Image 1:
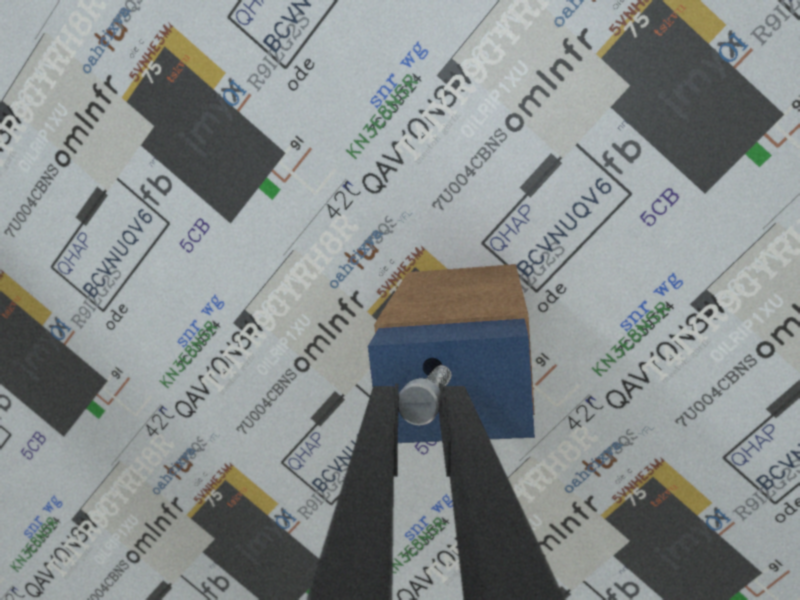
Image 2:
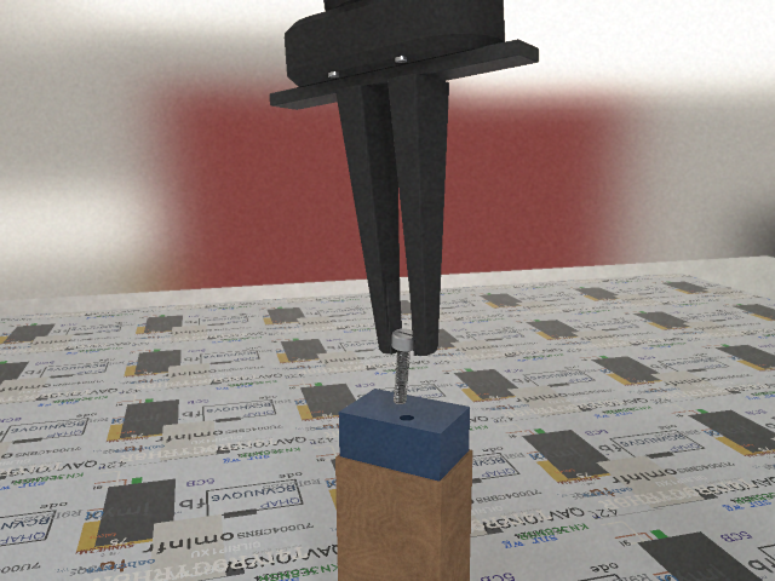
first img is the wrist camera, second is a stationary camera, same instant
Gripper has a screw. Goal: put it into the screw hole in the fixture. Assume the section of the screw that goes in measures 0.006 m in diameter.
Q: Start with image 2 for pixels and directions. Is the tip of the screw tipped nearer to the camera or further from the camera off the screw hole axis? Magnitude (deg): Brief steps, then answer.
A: If it were straight, the screw would be seen about 68° from end-on
It's seen about 60° from end-on
Its rear end leans 68 - 60 = 8° nearer to the camera, so its tip points further from the camera
Answer: 8 degrees further

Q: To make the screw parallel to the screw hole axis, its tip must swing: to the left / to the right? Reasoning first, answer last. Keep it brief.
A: Tip at (399, 401)
30 mm back along its center line: (404, 342)
If it were straight, that would be at (399, 338)
The difference has a component of 4.5 px to the right
At about 2.25 px/mm, that's 4.5 / 2.25 = 2.0 mm
Its rear end leans asin(2.0 / 30) = 4° that way, so its tip points to the left
Answer: Right

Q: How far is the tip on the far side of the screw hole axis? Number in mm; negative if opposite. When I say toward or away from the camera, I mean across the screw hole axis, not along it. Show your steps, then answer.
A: Image 2: tip at (399, 401), screw hole at (406, 417)
Image 1: tip at (442, 374), screw hole at (432, 367)
Let g be the gap along the axis, d the offset away from image 2's camera, and s the offset to the right in image 2
s ≈ -3.1 mm
In image 2 it looks 7.2 mm out along the axis: 0.92 g + 0.39 d = 7.2
In image 1 it looks 3.5 mm across the axis (right is positive): 0.71 d - 0.7 s = 3.5
Solving: g = 7.0 mm, d = 1.9 mm
Answer: +1.9

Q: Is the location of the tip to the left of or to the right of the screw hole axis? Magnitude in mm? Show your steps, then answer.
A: Tip at (399, 401), screw hole at (406, 417)
Gap along the axis ≈ 7.1 mm
Pushed straight in, it lands at (399, 416)
Its miss has a component of 6.9 px to the left
Scale that way ≈ 2.19 px/mm
Offset = 6.9 / 2.19 = 3.2 mm
Answer: 3.2 mm left

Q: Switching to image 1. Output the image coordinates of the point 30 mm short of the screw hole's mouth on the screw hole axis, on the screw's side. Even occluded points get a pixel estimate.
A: (424, 401)

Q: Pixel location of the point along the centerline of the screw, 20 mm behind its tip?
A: (428, 391)

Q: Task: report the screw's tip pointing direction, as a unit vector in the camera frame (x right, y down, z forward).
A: [0.26, -0.13, 0.96]

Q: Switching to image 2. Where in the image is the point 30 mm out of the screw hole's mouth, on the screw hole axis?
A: (406, 355)

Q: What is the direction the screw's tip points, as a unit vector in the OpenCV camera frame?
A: [-0.06, 0.93, 0.36]

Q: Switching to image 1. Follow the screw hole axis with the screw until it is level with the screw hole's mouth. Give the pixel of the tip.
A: (443, 367)

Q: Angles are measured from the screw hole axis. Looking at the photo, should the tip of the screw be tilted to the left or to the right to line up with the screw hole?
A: To the left.

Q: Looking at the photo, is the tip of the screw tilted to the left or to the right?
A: To the right.

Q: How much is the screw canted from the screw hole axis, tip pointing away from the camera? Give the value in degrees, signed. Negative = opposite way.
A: +3

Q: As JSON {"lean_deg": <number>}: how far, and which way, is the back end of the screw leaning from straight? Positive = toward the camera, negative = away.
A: {"lean_deg": 3}
